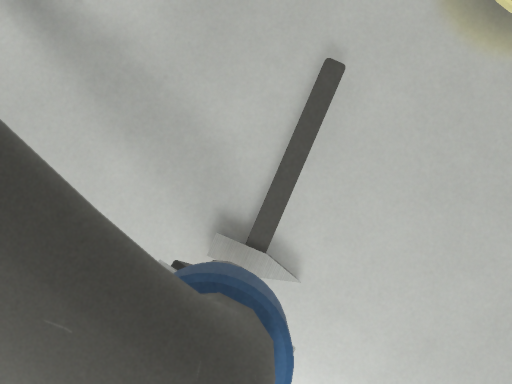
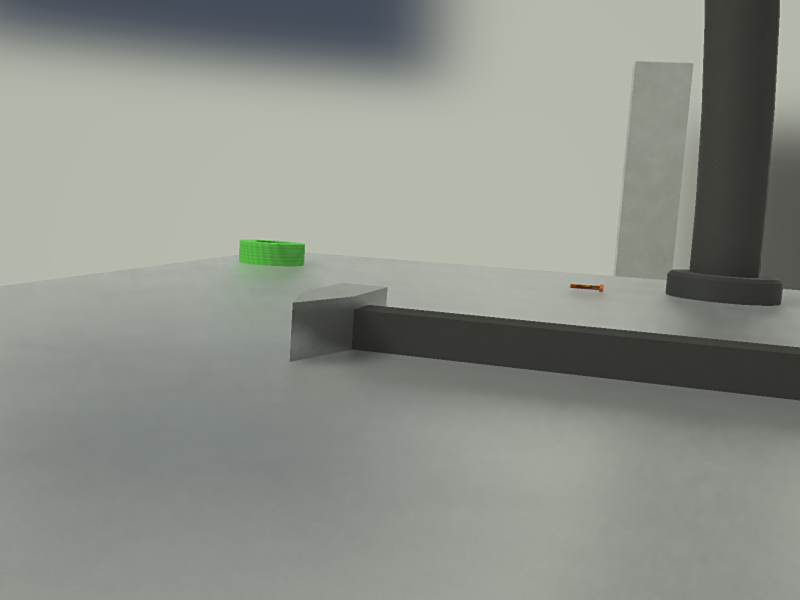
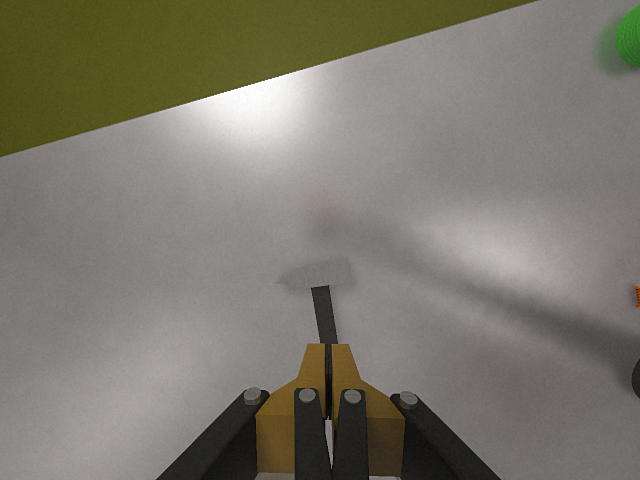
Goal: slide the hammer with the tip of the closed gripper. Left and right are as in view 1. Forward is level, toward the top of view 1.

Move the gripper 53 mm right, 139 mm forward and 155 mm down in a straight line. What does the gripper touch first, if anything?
Nothing
